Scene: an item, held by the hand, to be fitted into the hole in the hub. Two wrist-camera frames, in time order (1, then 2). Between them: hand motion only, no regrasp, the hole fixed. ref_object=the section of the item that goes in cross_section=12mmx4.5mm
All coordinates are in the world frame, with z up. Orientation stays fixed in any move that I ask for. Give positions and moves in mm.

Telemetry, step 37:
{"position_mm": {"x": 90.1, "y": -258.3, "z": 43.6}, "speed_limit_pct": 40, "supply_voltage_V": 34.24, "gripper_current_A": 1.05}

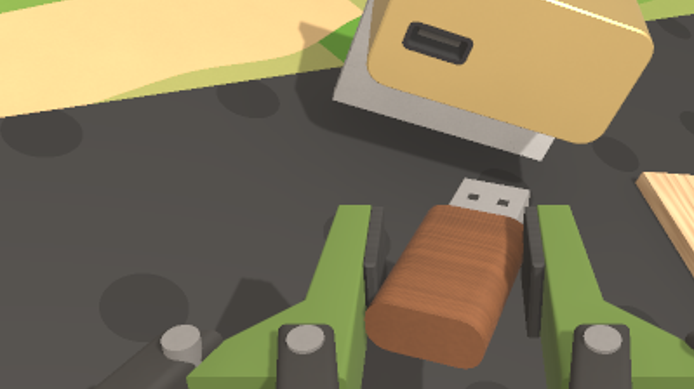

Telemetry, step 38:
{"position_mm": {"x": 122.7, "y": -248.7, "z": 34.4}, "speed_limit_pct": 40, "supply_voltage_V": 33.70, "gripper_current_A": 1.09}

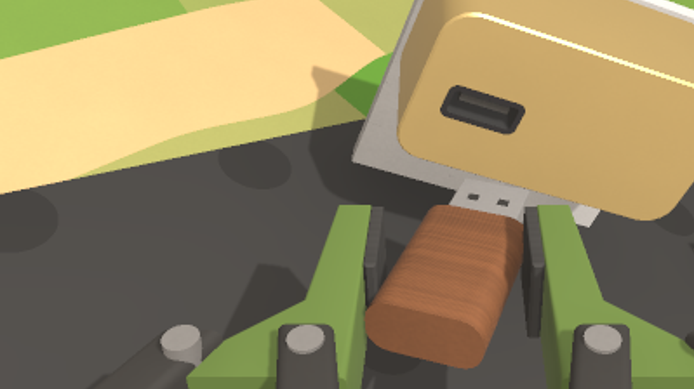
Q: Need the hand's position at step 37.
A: {"x": 90.1, "y": -258.3, "z": 43.6}
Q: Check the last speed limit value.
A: 40%
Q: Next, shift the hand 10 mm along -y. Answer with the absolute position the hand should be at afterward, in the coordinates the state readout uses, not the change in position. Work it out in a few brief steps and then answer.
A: Now at {"x": 122.7, "y": -248.7, "z": 34.4}
Move by {"x": 0.0, "y": -10.0, "z": 0.0}
x: 122.7 + 0.0 = 122.7
y: -248.7 - 10.0 = -258.7
z: 34.4 + 0.0 = 34.4
=> {"x": 122.7, "y": -258.7, "z": 34.4}
